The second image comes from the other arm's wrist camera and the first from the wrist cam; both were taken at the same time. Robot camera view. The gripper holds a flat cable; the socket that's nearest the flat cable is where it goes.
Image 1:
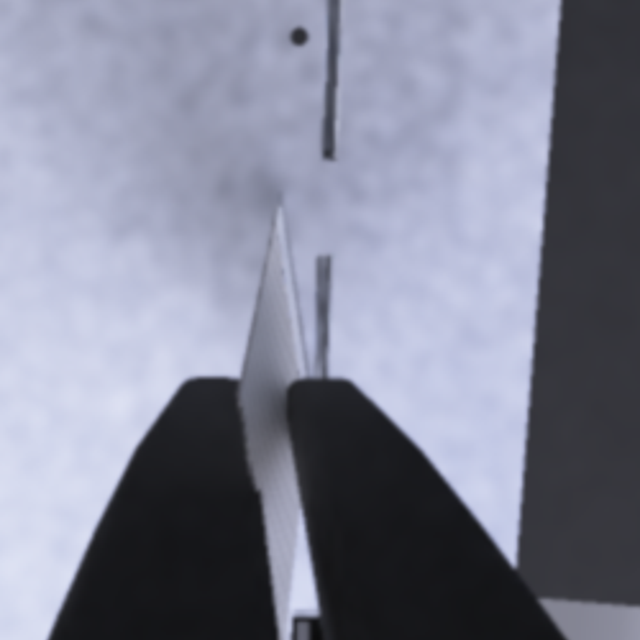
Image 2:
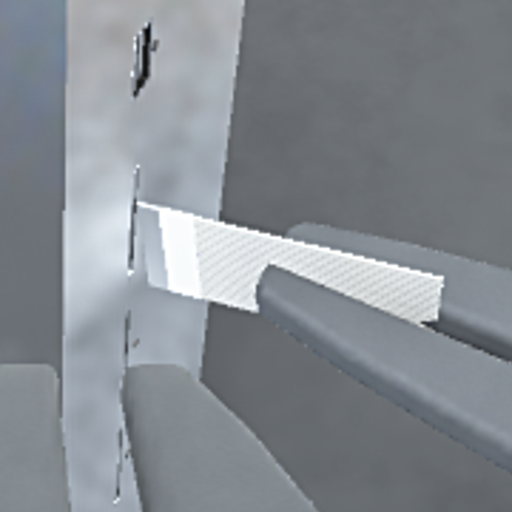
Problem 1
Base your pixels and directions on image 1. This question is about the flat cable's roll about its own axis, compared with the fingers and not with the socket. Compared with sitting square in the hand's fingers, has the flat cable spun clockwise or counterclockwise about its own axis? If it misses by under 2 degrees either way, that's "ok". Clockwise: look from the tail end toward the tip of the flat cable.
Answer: counterclockwise
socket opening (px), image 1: [320, 367]
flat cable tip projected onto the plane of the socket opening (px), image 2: [139, 243]
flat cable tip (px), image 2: [143, 245]
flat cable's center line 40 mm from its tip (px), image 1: [271, 463]
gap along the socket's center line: 0.9 mm
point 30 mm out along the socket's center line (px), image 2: [293, 290]
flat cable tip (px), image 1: [296, 300]
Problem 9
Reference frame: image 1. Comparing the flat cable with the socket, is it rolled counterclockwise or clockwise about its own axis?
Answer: counterclockwise
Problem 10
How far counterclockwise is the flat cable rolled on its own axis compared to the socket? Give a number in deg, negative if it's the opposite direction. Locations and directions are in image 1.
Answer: +10
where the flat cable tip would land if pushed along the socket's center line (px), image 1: [296, 297]
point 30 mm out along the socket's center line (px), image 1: [345, 472]
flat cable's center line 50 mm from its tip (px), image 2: [425, 316]
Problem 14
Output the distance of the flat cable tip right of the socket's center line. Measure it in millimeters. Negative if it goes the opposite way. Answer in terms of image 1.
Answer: -1.0
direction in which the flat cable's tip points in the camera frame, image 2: [-0.92, -0.25, 0.29]
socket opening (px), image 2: [132, 223]
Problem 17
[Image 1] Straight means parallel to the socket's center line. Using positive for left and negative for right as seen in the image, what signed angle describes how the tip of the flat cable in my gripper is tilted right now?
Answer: -8°
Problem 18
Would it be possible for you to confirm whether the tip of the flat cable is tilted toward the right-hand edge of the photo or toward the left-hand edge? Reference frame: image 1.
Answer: It is tilted toward the right-hand edge.
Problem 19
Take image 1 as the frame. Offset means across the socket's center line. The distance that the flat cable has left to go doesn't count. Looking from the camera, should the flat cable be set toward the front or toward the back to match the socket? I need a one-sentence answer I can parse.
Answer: It should be set toward the back.
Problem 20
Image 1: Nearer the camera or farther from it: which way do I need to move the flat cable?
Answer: Farther from it.
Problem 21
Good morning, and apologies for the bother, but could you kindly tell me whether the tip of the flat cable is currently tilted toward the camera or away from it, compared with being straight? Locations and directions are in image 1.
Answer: Toward
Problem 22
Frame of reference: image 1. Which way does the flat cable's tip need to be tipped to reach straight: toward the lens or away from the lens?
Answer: Away from the lens, by 3°.
